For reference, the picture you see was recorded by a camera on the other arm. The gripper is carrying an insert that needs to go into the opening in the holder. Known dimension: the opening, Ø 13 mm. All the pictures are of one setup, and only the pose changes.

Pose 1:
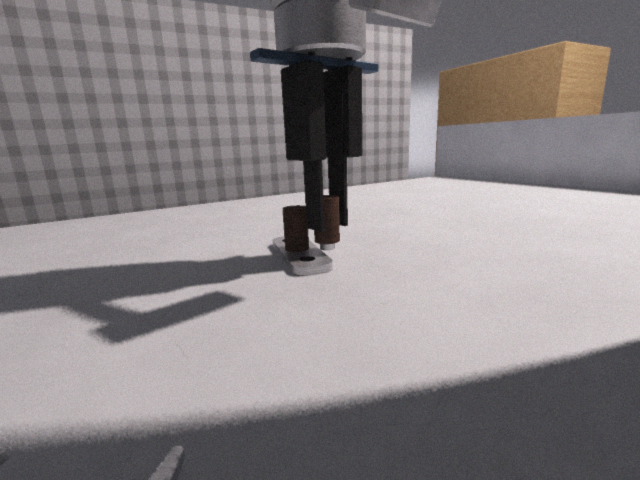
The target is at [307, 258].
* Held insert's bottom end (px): [327, 248]
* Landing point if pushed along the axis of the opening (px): [327, 251]
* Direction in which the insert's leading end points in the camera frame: [0.05, 0.96, 0.27]

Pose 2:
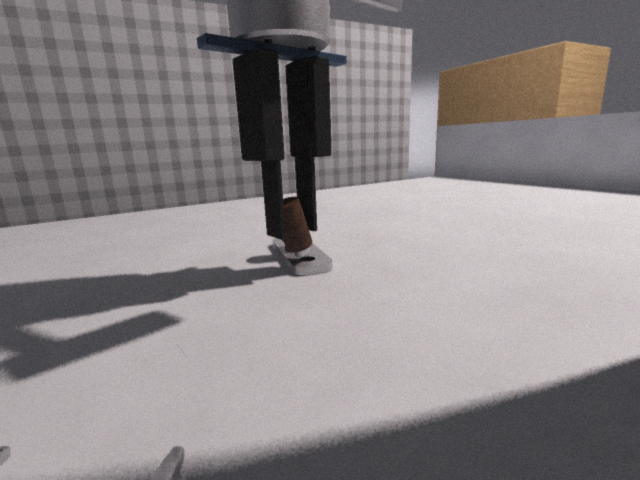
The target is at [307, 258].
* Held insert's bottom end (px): [302, 252]
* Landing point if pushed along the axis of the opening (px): [302, 260]
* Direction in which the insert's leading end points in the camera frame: [0.28, 0.86, 0.44]

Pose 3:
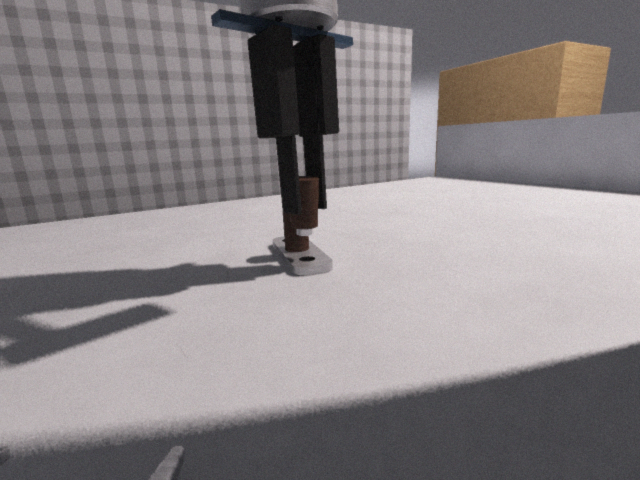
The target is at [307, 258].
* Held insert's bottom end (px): [304, 233]
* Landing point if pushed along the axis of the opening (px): [305, 258]
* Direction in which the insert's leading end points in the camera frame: [0.00, 0.94, 0.33]

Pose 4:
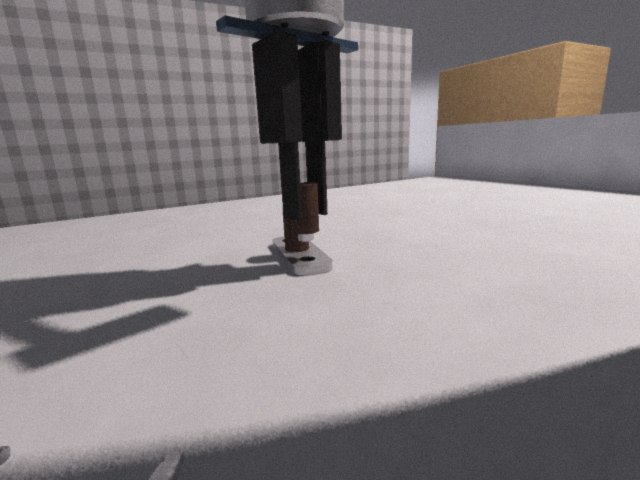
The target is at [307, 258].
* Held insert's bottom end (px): [306, 239]
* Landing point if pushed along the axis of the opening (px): [307, 258]
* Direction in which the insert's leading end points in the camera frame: [0.05, 0.96, 0.27]

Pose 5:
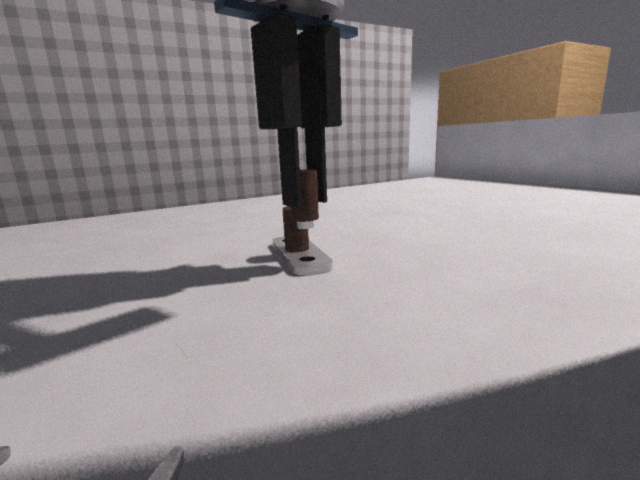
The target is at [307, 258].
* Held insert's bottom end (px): [305, 227]
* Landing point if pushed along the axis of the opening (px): [307, 258]
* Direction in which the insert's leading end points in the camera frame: [0.05, 0.96, 0.27]

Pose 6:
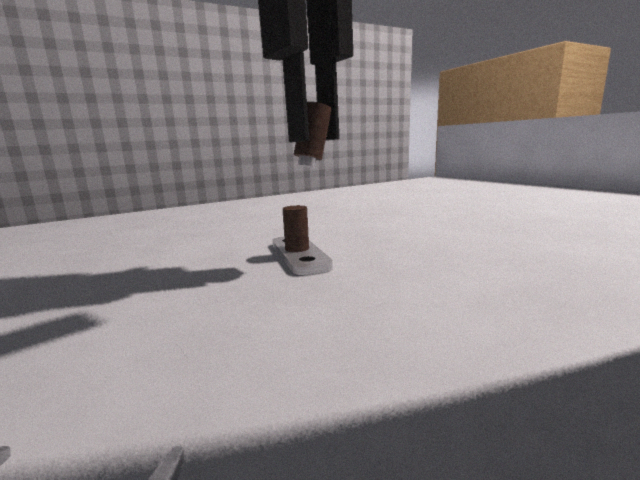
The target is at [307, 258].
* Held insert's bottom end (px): [306, 166]
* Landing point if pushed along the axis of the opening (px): [310, 260]
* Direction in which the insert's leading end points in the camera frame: [-0.18, 0.98, 0.10]

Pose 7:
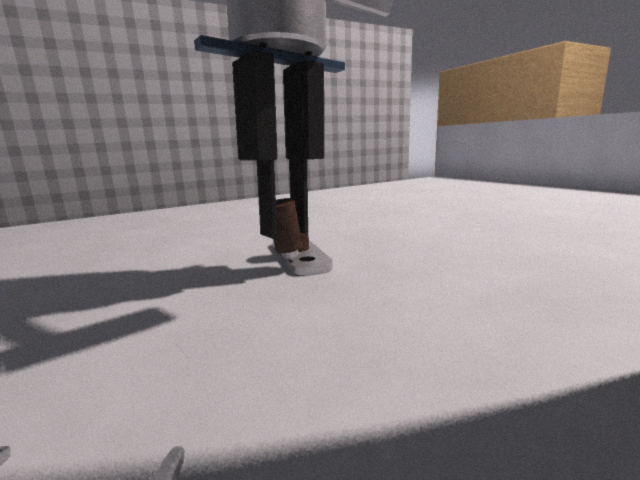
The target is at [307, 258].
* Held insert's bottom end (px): [290, 255]
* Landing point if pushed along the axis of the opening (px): [290, 260]
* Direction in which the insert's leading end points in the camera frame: [0.15, 0.91, 0.39]

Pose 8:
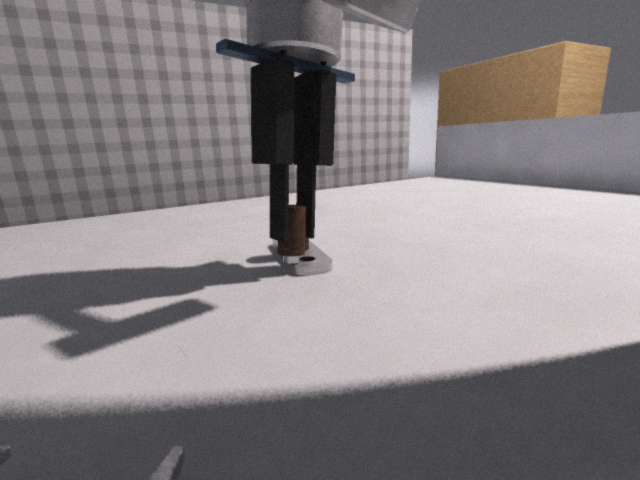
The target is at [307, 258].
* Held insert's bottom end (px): [291, 261]
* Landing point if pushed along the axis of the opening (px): [291, 262]
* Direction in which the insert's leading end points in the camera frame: [-0.03, 0.98, 0.21]
